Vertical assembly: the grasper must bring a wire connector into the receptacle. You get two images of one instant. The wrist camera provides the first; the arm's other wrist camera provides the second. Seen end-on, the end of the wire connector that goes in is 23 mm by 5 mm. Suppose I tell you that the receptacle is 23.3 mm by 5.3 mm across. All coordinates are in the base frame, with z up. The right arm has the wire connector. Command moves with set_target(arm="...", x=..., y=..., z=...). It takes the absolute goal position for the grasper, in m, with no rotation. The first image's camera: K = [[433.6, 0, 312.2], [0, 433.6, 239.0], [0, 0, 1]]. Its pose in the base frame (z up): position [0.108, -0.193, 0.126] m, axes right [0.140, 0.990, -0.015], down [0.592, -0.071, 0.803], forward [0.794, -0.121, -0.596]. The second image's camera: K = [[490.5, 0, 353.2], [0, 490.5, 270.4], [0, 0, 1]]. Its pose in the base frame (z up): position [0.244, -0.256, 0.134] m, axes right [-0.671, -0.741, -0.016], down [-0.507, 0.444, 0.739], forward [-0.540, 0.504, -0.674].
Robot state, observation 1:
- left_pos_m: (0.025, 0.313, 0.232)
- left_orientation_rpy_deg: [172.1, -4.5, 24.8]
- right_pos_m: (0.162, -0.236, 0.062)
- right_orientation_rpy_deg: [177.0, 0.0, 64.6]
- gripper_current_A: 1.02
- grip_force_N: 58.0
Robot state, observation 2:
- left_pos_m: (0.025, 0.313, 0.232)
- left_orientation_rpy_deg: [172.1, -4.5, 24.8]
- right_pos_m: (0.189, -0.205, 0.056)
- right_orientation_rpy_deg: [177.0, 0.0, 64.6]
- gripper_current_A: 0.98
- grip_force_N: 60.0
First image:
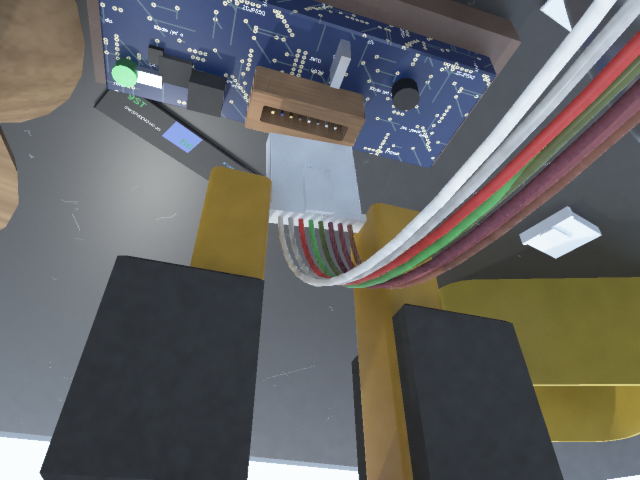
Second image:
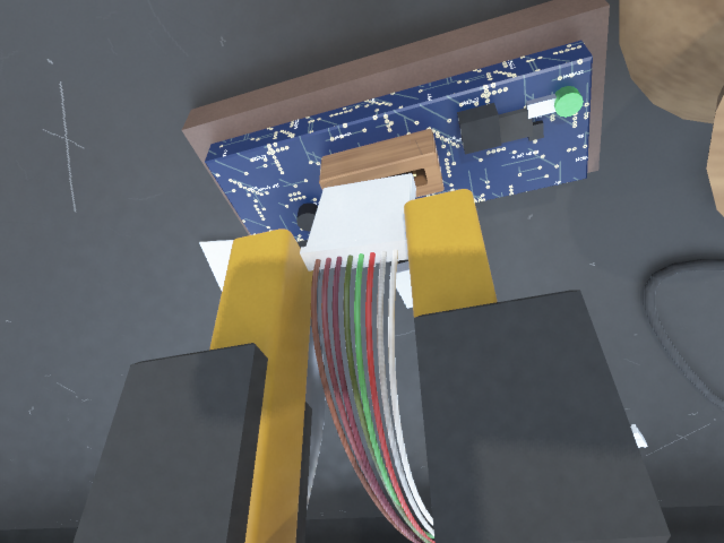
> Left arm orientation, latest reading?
[172.1, -4.5, 24.8]
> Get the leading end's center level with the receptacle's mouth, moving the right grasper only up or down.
set_target(arm="right", x=0.189, y=-0.205, z=0.052)
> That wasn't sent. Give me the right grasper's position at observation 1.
(0.162, -0.236, 0.062)
